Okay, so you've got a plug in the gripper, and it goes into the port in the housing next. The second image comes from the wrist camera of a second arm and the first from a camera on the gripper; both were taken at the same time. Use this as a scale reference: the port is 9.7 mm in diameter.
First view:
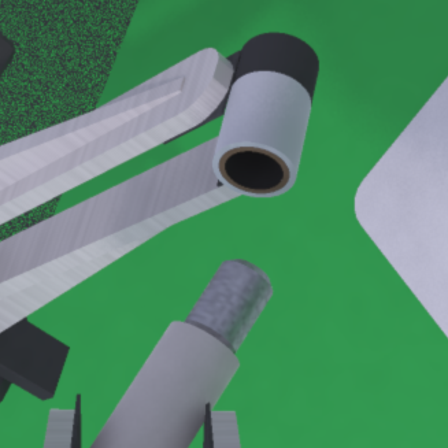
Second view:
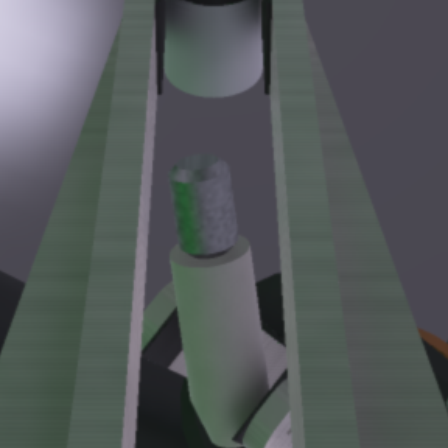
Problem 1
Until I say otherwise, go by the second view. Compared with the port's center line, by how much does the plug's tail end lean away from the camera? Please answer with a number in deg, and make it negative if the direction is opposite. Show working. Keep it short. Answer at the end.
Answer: Tip at (197, 161)
30 mm back along its center line: (223, 347)
If it were straight, that would be at (198, 305)
The difference has a component of 51.6 px closer to the camera
At about 4.94 px/mm, that's 51.6 / 4.94 = 10.4 mm
Its tail end leans asin(10.4 / 30) = 20° that way, so its tip points farther from the camera
So: -20

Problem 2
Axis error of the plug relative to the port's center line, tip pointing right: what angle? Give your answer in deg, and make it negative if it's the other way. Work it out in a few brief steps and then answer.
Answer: Tip at (197, 161)
30 mm back along its center line: (223, 347)
If it were straight, that would be at (198, 305)
The difference has a component of 24.5 px right
At about 6.39 px/mm, that's 24.5 / 6.39 = 3.8 mm
Its tail end leans asin(3.8 / 30) = 7° that way, so its tip points left
So: -7

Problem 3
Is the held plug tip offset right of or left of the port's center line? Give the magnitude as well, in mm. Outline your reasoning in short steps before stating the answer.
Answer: Tip at (197, 161), port at (213, 66)
Gap along the axis ≈ 19.3 mm
Pushed straight in, it lands at (196, 57)
Its miss has a component of 16.9 px left
Scale that way ≈ 7.1 px/mm
Offset = 16.9 / 7.1 = 2.4 mm
So: left, 2.4 mm

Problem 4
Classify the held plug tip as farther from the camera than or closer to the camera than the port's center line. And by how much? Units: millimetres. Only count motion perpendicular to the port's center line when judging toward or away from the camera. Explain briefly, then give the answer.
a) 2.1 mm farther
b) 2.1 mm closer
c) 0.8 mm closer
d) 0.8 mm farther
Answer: The second view: tip at (197, 161), port at (213, 66)
The first view: tip at (251, 271), port at (254, 170)
Let g be the gap along the axis, d the offset away from the second view's camera, and s the offset to the right in the second view
s ≈ -2.4 mm
In the second view it looks 14.1 mm out along the axis: 0.8 g - 0.6 d = 14.1
In the first view it looks 3.2 mm across the axis (right is positive): 0.62 d - 0.78 s = 3.2
Solving: g = 19.2 mm, d = 2.1 mm
So: a

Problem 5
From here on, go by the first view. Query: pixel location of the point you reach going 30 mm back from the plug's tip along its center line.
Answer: (148, 432)

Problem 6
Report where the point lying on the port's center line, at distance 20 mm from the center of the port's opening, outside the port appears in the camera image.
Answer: (230, 271)

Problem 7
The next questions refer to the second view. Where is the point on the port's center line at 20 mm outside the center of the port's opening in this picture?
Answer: (213, 175)

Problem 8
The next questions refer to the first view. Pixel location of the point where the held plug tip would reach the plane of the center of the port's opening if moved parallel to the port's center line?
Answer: (273, 174)

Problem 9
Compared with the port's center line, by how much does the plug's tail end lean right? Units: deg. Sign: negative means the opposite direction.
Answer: -19

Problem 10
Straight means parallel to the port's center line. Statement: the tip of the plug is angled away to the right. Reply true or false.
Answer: true
